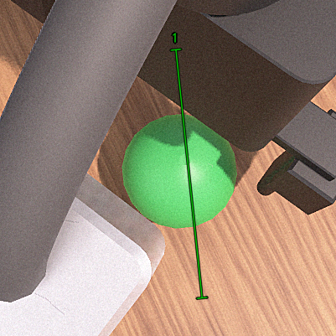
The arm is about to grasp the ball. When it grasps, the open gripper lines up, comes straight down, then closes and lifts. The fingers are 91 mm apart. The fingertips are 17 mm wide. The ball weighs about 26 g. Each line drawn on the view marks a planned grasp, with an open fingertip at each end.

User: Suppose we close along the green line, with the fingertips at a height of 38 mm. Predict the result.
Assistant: It slips out of the fingers as they lift.
